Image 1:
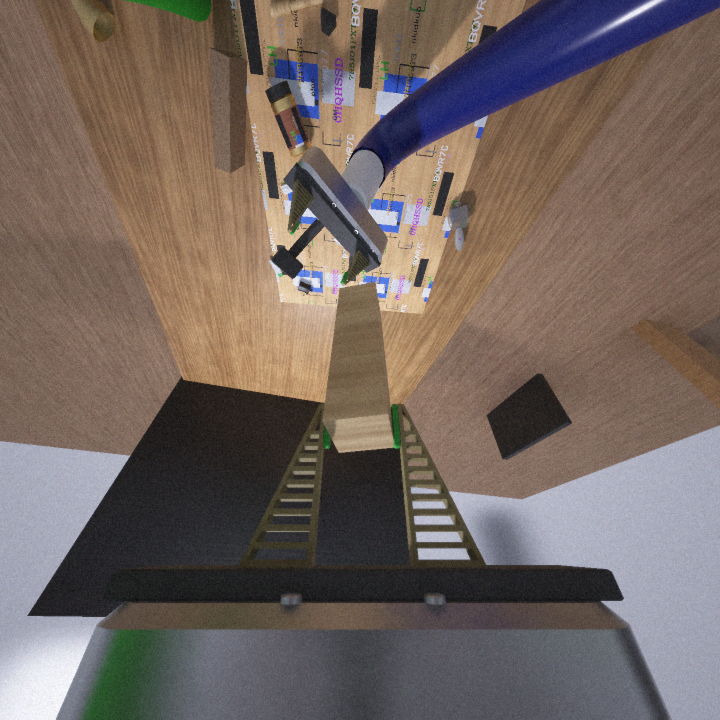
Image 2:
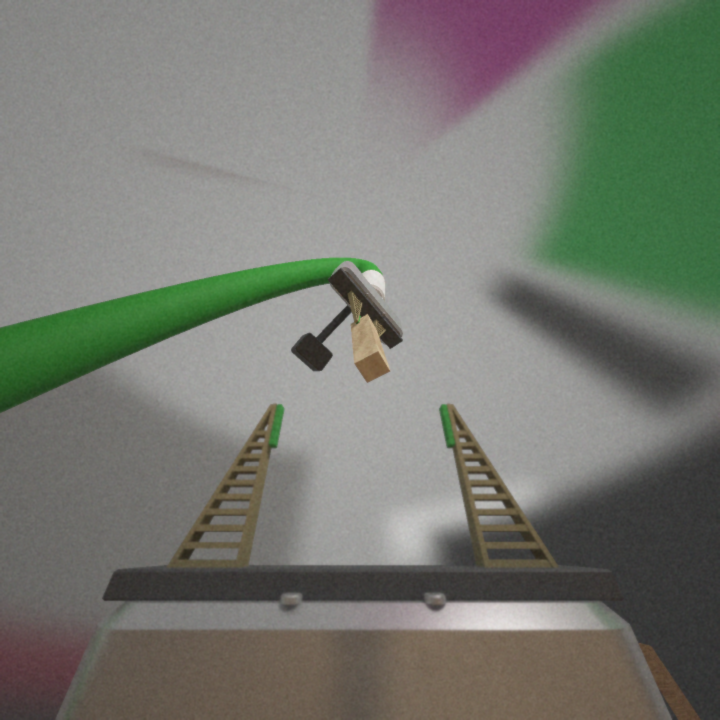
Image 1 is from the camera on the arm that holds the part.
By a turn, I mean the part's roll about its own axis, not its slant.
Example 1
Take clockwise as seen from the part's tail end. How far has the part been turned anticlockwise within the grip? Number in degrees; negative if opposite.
11
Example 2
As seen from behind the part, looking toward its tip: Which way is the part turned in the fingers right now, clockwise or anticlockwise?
Anticlockwise
